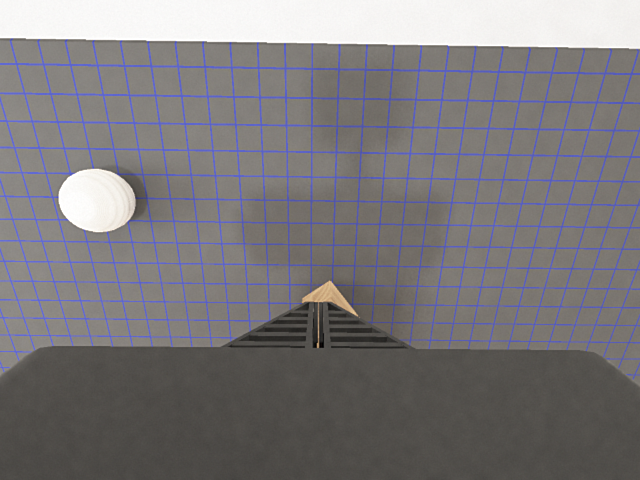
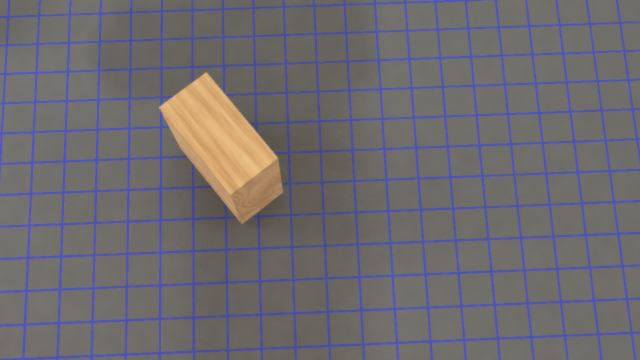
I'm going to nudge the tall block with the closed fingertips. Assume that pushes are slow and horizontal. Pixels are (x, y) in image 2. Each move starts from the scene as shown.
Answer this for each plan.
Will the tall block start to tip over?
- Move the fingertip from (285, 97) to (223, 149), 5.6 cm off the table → Yes.
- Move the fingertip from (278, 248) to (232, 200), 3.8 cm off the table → No.
